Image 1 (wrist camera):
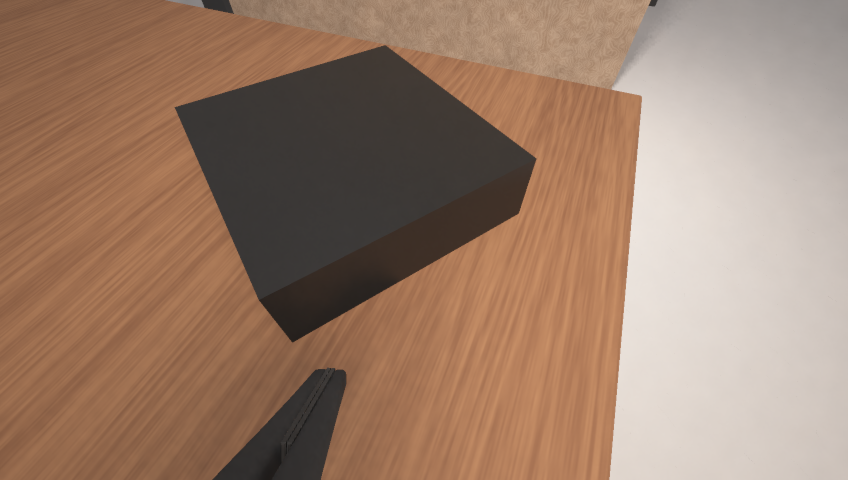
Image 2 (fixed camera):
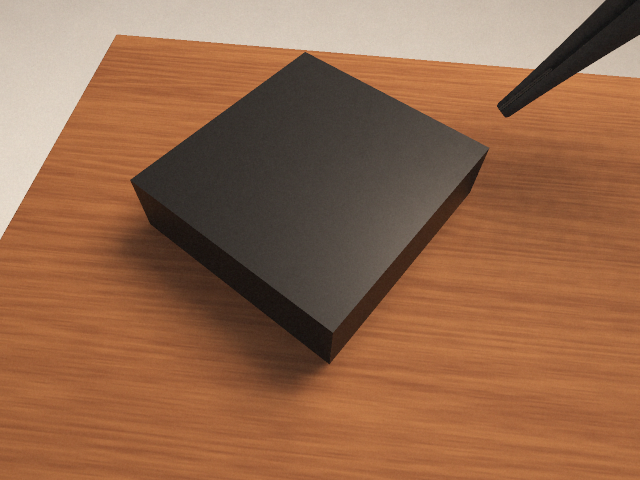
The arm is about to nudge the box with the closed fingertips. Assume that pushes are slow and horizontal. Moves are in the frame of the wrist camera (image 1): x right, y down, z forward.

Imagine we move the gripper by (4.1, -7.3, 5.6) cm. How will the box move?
It slides, and turns counterclockwise by about 15° (seen from above).

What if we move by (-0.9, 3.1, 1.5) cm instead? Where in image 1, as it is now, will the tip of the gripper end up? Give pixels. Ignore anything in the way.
(317, 443)

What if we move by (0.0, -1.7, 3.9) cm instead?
(354, 305)

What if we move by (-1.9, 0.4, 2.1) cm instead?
(297, 364)
